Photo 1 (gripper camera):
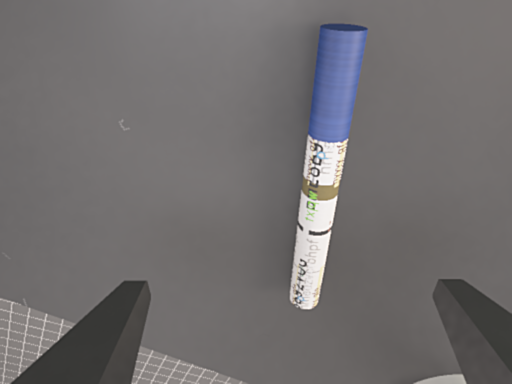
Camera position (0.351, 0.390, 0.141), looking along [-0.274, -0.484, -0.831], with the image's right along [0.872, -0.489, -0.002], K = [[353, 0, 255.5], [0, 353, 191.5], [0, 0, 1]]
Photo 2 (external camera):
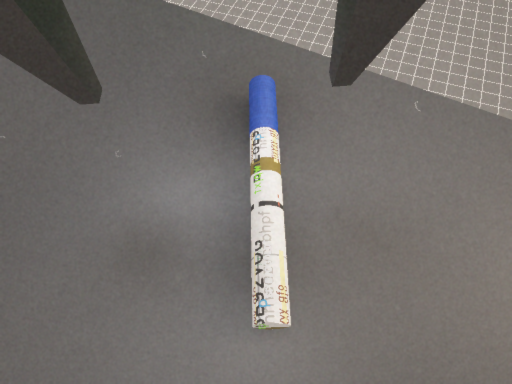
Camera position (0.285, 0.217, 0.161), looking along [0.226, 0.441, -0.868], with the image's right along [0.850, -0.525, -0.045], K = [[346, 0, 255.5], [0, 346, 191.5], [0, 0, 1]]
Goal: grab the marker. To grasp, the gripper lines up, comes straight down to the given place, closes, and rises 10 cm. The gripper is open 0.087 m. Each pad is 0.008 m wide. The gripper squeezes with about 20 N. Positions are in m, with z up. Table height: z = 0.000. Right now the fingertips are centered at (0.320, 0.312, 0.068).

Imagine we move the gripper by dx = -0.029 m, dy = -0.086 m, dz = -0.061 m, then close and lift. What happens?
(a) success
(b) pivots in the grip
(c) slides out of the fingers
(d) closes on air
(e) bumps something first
d
